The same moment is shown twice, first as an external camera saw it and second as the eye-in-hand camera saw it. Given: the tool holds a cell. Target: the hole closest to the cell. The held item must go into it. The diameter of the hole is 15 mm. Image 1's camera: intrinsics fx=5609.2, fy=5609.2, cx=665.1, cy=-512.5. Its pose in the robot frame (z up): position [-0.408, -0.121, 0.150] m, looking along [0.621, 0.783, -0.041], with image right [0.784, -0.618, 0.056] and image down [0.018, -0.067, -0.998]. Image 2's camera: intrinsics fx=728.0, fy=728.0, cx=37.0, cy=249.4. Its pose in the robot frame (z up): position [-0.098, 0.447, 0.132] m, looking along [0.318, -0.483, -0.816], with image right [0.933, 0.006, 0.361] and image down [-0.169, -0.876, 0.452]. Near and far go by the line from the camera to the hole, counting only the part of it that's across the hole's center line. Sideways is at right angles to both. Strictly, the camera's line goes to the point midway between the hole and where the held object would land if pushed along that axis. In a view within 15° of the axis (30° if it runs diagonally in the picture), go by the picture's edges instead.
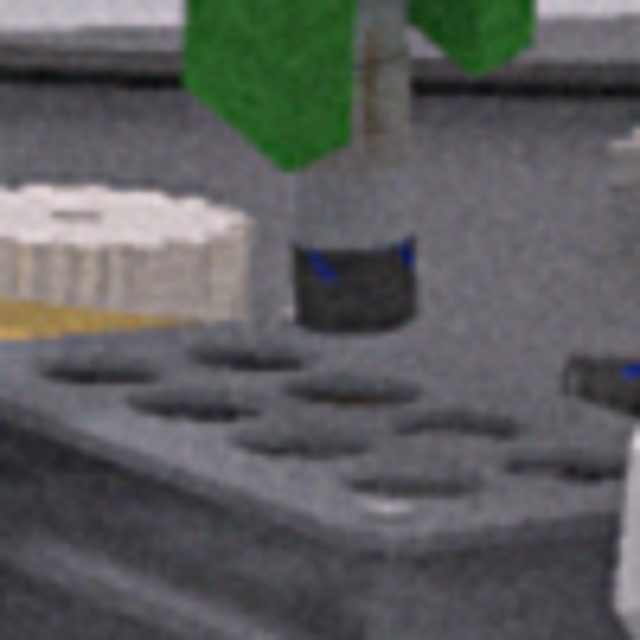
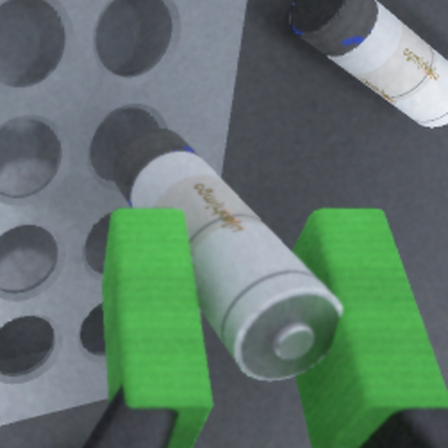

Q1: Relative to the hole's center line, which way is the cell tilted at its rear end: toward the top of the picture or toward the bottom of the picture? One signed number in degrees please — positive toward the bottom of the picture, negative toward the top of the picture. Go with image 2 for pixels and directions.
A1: 8
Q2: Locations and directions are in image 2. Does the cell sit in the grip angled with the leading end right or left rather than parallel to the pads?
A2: left
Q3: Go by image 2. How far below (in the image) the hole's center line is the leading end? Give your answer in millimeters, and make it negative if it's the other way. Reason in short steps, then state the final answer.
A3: Leading end at [150, 164], hole at [128, 148]
Gap along the axis ≈ 8.3 mm
Pushed straight in, it lands at [129, 148]
Its miss has a component of 0.0 px toward the bottom of the picture
Scale that way ≈ 5.41 px/mm
Offset = 0.0 / 5.41 = 0.0 mm
So: 0.0
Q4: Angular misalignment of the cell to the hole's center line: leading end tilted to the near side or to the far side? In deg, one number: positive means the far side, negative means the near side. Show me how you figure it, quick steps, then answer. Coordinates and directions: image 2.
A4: If it were straight, the cell would be seen about 37° from end-on
It's seen about 33° from end-on
Its rear end leans 37 - 33 = 4° to the near side, so its leading end points to the far side
So: 4
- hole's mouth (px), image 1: [351, 390]
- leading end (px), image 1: [356, 318]
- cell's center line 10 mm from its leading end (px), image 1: [353, 234]
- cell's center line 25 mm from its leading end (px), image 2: [207, 234]
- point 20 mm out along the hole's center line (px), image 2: [184, 189]
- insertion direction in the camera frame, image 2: [-0.36, -0.45, 0.82]
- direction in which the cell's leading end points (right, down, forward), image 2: [-0.21, -0.52, 0.83]
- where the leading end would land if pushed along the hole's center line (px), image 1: [352, 390]
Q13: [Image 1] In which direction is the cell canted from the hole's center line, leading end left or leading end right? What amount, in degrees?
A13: 5° right
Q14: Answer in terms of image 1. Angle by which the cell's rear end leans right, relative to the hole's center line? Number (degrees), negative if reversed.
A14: -5
